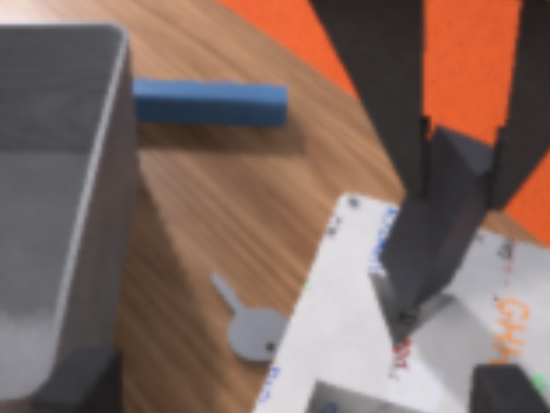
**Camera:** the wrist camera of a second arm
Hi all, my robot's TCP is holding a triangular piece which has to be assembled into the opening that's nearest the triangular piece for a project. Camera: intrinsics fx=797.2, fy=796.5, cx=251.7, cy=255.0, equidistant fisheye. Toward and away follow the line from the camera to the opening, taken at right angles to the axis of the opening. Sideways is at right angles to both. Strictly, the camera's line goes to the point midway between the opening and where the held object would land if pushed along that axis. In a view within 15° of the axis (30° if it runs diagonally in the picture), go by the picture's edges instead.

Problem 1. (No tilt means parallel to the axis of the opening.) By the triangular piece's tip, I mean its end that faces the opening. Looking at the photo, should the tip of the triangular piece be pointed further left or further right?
It should be pointed further right.

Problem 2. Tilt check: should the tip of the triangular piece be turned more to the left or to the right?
right

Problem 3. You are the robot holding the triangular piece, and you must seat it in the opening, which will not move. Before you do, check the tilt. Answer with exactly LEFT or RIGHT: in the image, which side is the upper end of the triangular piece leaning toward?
RIGHT

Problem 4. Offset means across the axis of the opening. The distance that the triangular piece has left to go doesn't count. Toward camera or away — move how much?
4.2 mm toward the camera.

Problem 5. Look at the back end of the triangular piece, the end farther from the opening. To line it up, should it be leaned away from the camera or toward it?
Toward it
